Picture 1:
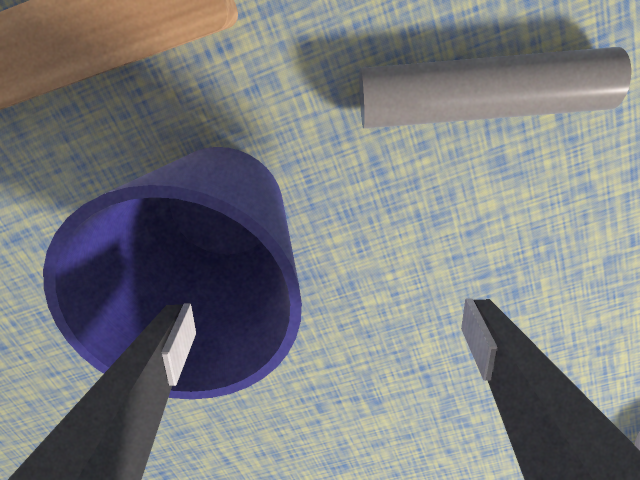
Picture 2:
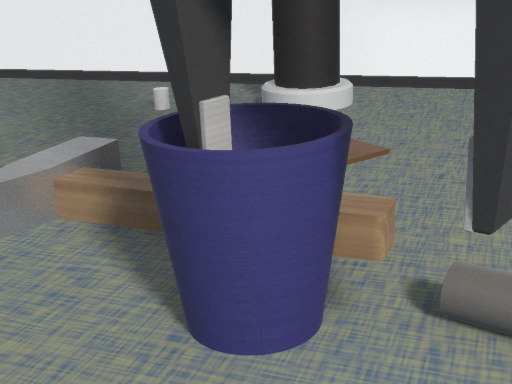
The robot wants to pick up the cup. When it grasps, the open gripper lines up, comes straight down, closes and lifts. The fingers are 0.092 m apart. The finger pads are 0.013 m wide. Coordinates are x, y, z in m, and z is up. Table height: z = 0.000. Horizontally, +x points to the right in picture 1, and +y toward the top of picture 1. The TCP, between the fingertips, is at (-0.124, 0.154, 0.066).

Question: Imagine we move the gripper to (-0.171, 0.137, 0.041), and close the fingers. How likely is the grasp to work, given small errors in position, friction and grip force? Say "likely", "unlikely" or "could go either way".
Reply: could go either way

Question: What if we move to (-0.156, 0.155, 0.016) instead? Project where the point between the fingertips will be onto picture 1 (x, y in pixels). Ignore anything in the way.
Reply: (252, 245)

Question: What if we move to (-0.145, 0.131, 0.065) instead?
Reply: (269, 364)

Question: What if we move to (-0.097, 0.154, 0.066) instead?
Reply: (405, 315)

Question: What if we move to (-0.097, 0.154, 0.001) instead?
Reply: (383, 233)

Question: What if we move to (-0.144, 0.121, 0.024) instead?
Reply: (282, 318)

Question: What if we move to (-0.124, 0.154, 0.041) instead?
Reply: (327, 276)

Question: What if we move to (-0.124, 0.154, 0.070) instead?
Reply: (327, 322)

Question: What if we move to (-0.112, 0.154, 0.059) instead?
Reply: (360, 304)
